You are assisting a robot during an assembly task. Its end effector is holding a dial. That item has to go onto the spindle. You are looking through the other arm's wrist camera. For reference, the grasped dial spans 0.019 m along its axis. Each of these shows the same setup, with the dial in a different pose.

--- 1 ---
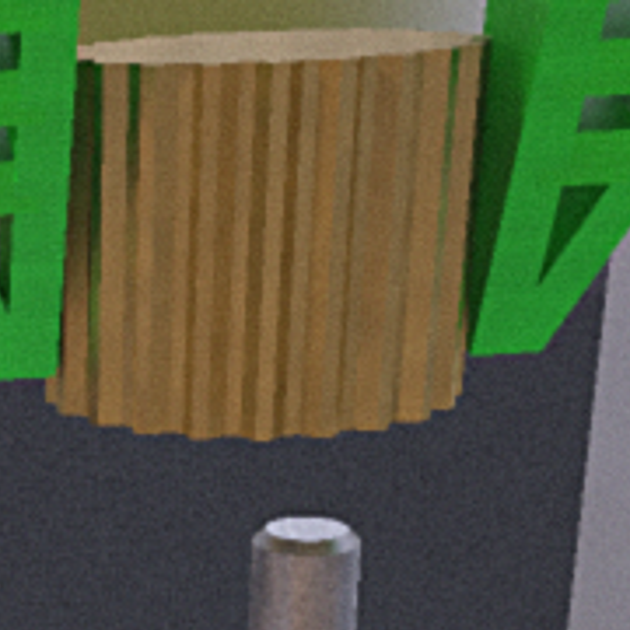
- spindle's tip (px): x=306, y=528

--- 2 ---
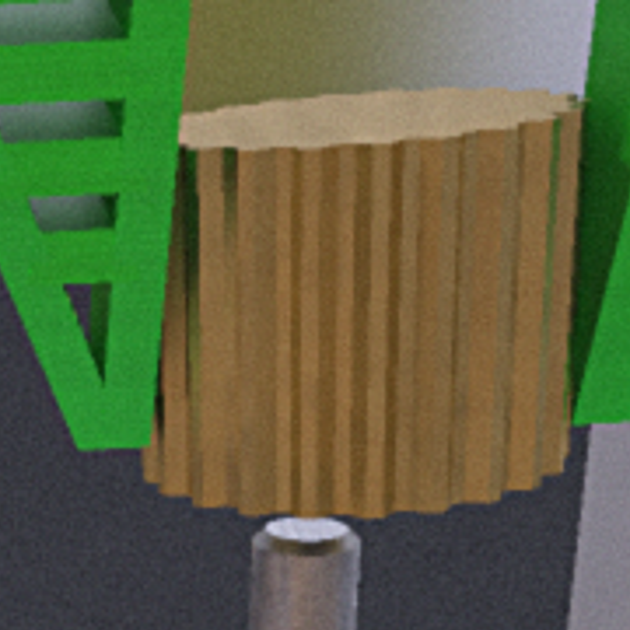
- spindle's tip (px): x=306, y=528

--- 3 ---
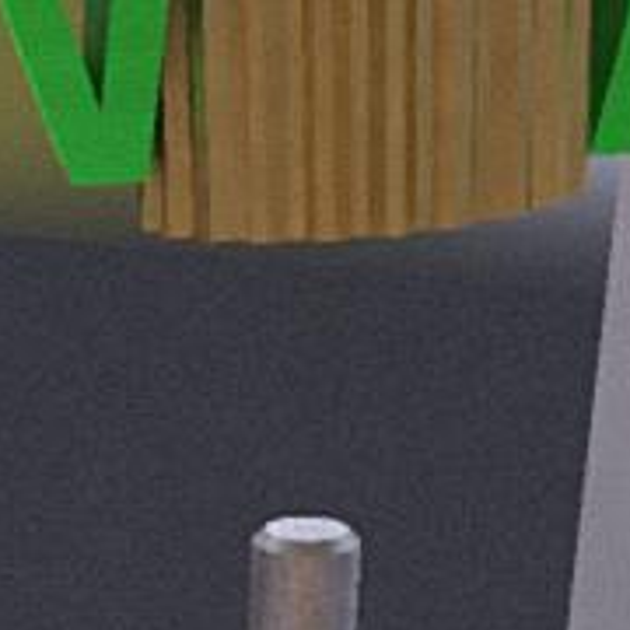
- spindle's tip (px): x=306, y=528

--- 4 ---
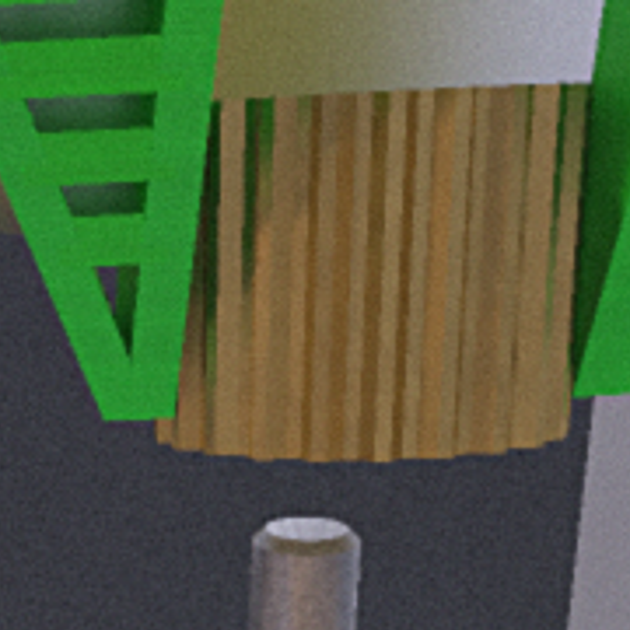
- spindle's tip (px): x=306, y=528
